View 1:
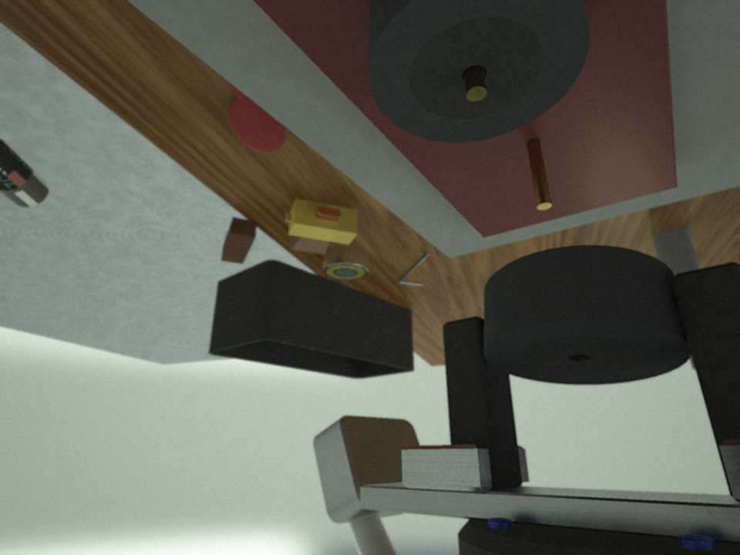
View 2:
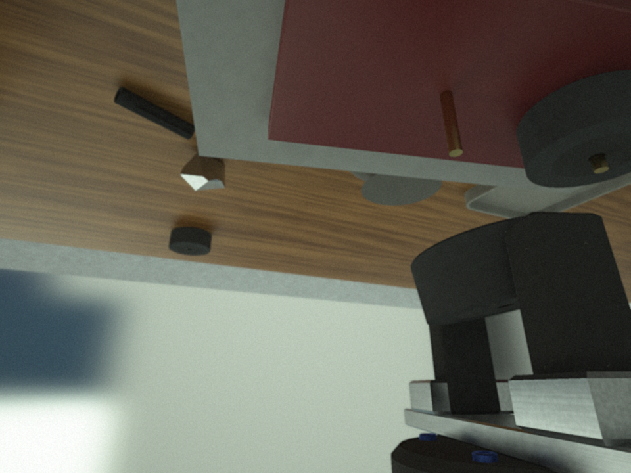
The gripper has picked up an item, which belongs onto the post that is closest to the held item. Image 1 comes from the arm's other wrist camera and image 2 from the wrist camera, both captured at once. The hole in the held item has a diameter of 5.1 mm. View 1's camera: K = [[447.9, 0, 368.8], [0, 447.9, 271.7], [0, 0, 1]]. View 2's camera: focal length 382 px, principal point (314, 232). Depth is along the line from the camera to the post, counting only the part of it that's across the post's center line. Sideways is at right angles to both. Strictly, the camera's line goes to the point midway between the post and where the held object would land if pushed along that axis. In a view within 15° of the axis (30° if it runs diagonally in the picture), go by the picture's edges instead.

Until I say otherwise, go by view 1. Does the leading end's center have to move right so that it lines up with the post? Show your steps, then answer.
Leading end at (572, 290), post at (544, 206)
Gap along the axis ≈ 29.7 mm
Pushed straight on, it lands at (554, 191)
Its miss has a component of 12.5 px right
Scale that way ≈ 3.72 px/mm
Offset = 12.5 / 3.72 = 3.4 mm
Answer: No
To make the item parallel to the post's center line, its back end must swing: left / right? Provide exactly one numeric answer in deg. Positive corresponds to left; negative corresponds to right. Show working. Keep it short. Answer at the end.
Leading end at (572, 290)
10 mm back along its center line: (576, 325)
If it were straight, that would be at (579, 327)
The difference has a component of 3.0 px left
At about 4.38 px/mm, that's 3.0 / 4.38 = 0.7 mm
Its back end leans asin(0.7 / 10) = 4° that way, so its leading end points right
Answer: -4
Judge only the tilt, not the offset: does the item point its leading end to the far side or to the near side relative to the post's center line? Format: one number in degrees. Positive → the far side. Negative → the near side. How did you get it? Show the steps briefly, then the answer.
Leading end at (572, 290)
10 mm back along its center line: (576, 325)
If it were straight, that would be at (579, 327)
The difference has a component of 1.6 px to the near side
At about 0.96 px/mm, that's 1.6 / 0.96 = 1.7 mm
Its back end leans asin(1.7 / 10) = 10° that way, so its leading end points to the far side
Answer: 10
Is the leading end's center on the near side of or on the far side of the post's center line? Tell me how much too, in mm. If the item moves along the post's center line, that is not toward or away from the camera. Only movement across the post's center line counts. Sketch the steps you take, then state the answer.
View 1: leading end at (572, 290), post at (544, 206)
View 2: leading end at (482, 246), post at (455, 153)
Let g be the gap along the axis, d the offset away from view 1's camera, and s the offset to the right in view 1
s ≈ 3.4 mm
In view 1 it looks 22.7 mm out along the axis: 0.88 g + 0.47 d - 0.01 s = 22.7
In view 2 it looks 29.2 mm out along the axis: 0.85 g - 0.36 d + 0.38 s = 29.2
Solving: g = 29.7 mm, d = -7.3 mm
Answer: Near side, 7.3 mm
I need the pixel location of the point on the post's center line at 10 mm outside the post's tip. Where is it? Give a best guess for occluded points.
(549, 236)
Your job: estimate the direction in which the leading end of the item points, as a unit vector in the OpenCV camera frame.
[0.13, -0.87, 0.48]
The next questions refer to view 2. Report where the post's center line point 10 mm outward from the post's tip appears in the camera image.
(460, 180)
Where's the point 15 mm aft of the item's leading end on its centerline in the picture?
(500, 294)
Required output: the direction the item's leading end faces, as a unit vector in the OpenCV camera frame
[-0.18, -0.91, 0.38]
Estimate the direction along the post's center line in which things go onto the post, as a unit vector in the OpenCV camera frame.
[0.00, -0.93, 0.38]
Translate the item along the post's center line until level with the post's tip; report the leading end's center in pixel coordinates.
(467, 162)
